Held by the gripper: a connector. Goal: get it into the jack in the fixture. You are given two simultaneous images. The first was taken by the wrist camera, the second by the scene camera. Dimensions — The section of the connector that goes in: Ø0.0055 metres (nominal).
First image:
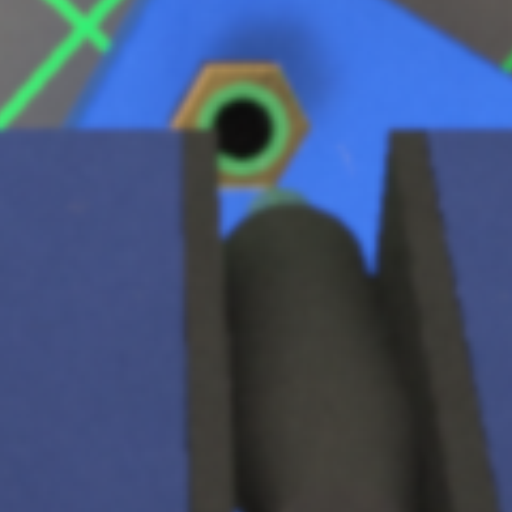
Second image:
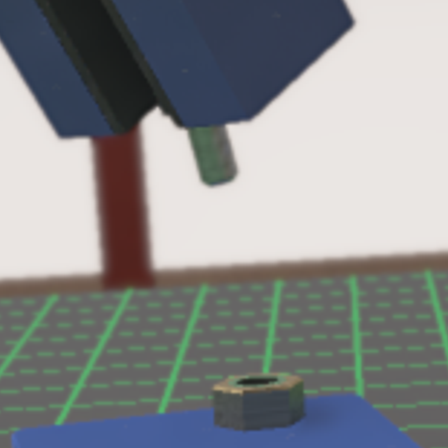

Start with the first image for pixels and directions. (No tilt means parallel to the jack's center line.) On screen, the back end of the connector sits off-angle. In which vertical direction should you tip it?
Up
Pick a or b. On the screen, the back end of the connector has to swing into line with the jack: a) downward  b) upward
b
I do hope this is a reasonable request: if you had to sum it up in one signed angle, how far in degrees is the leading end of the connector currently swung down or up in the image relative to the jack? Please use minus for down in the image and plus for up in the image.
+10.7°
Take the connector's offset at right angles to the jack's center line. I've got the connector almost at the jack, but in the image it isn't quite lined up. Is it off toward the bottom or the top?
bottom
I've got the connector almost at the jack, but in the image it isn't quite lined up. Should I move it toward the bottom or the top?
top
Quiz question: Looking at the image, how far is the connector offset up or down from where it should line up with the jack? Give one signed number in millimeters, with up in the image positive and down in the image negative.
-3.0 mm
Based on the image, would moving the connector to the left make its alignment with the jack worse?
Yes
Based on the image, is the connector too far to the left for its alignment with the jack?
Yes
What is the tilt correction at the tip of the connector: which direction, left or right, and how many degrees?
Left, 4.8°
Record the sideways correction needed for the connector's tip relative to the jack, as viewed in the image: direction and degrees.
Left, 4.8°
